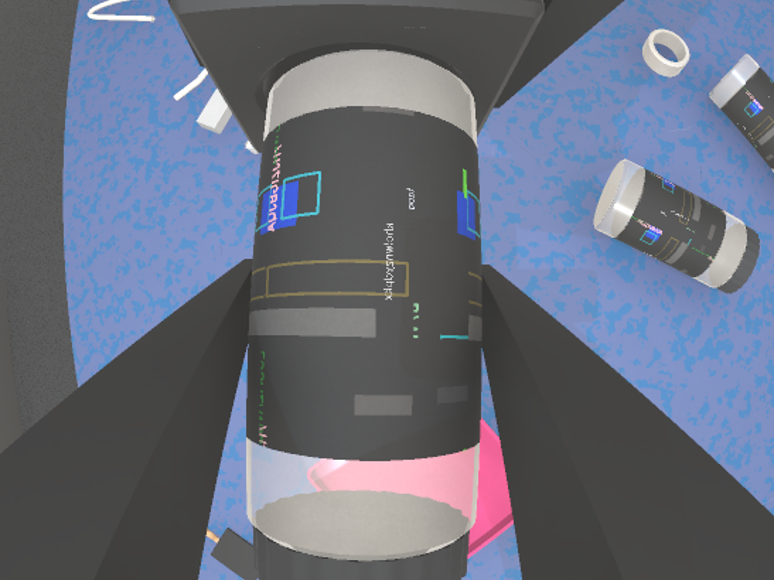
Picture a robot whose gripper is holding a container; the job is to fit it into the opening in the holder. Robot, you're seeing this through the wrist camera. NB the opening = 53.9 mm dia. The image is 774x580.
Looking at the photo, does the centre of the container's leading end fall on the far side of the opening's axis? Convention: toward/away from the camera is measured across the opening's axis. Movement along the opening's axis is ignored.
No
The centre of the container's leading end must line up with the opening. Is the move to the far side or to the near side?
Far side
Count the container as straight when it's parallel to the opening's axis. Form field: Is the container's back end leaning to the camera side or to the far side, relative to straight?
The back end leans 2° to the camera side.
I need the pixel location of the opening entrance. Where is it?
[364, 103]
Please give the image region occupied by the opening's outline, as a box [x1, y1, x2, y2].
[262, 47, 466, 141]
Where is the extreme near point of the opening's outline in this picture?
[365, 47]
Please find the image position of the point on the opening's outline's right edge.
[464, 108]
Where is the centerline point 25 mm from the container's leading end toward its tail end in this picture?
[368, 194]
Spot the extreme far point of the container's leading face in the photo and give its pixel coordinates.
[369, 142]
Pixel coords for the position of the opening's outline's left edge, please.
[264, 102]
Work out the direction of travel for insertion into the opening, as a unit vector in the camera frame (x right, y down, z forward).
[0.02, -0.99, 0.13]
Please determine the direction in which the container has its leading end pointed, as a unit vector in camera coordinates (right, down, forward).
[0.02, -0.99, 0.17]
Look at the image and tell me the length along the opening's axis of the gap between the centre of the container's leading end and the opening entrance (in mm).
1.6 mm
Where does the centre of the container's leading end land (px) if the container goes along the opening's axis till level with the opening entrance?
[371, 98]
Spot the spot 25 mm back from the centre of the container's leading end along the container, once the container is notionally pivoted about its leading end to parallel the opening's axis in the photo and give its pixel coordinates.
[369, 195]
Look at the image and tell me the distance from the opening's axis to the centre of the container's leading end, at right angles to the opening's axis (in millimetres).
3.3 mm
